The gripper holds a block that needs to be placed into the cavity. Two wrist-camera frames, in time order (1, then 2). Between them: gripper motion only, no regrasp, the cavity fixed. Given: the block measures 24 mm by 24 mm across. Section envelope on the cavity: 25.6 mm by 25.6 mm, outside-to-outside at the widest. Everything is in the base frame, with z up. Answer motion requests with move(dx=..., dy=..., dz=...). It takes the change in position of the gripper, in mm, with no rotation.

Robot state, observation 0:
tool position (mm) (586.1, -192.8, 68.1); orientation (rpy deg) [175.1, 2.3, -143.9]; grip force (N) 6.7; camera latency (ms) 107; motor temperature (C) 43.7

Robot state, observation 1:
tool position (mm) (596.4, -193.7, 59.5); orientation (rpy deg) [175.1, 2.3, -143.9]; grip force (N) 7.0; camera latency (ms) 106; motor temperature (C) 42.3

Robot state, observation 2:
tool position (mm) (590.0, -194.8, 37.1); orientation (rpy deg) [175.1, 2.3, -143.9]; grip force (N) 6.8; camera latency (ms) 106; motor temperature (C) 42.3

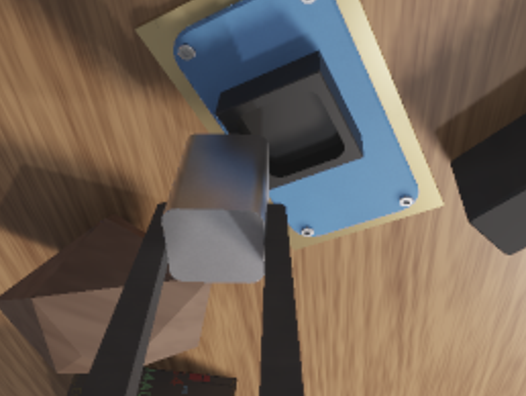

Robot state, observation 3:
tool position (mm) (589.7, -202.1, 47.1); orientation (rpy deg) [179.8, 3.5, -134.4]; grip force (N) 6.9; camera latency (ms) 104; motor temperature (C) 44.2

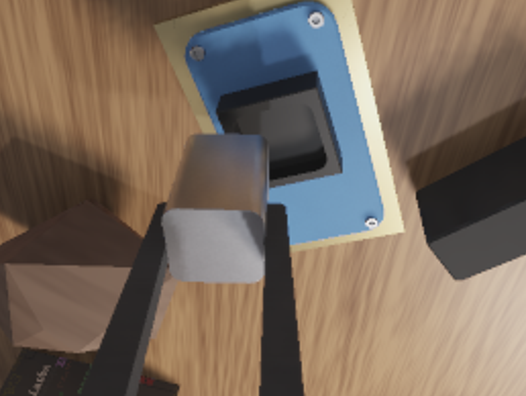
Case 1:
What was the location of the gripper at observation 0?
(586.1, -192.8, 68.1)
